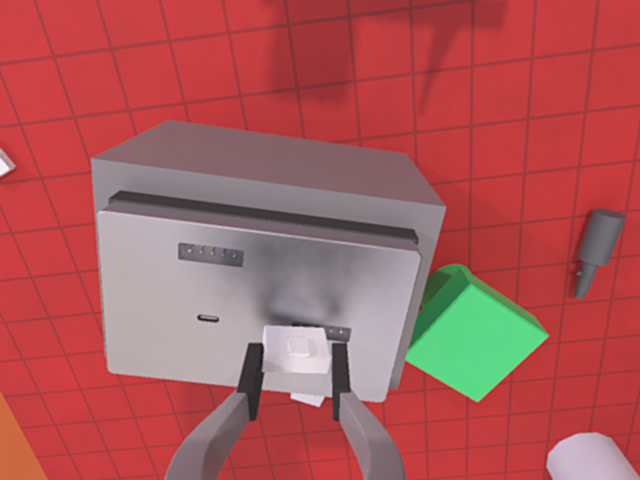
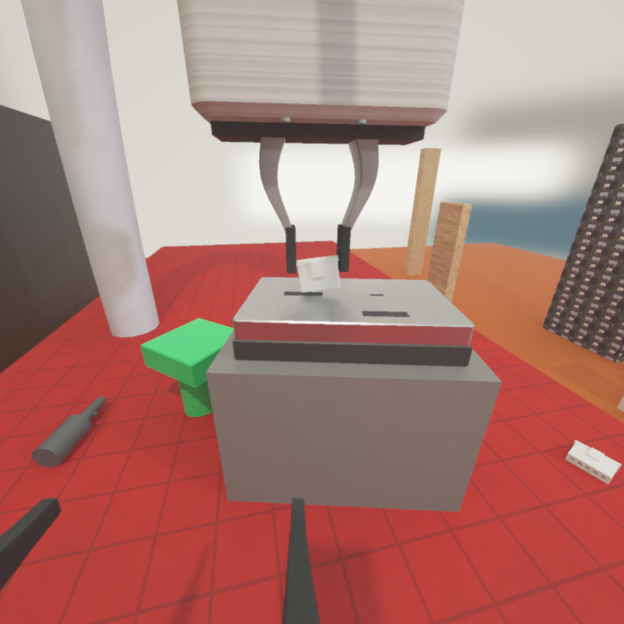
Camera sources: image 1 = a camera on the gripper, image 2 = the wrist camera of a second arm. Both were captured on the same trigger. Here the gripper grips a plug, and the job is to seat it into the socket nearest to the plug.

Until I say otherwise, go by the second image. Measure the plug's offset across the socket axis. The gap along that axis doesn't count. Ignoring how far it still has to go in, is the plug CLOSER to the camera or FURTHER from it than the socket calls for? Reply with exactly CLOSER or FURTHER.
CLOSER
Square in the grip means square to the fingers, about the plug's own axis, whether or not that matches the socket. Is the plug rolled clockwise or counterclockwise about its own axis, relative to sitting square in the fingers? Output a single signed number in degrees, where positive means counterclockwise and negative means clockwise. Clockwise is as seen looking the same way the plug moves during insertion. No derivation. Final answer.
-9
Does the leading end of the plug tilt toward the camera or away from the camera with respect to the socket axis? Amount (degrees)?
toward, 1 deg
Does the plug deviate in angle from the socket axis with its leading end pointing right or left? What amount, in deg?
right, 9 deg
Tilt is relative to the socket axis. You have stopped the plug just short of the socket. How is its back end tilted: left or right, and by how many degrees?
Left, 9°
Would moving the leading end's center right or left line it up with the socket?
left
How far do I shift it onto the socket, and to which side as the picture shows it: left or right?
11 mm to the left
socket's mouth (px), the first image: (321, 332)
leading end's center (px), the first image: (293, 333)
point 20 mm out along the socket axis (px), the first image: (320, 363)
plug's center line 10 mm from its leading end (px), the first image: (295, 349)
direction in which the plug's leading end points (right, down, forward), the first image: [-0.15, -0.44, 0.89]
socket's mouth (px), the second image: (303, 293)
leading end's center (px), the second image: (320, 288)
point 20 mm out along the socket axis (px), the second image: (302, 262)
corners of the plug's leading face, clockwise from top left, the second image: (302, 289), (340, 284), (340, 288), (301, 292)
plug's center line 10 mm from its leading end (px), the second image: (318, 273)
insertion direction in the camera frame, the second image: [0.00, 0.92, 0.40]
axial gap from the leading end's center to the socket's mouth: 4 mm
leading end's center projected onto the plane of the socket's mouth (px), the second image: (320, 294)
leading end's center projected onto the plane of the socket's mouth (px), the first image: (294, 328)
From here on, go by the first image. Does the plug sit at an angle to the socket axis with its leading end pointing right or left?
left
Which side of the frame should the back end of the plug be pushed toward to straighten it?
Left
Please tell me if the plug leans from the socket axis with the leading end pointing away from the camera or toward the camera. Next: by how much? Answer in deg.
toward, 2 deg
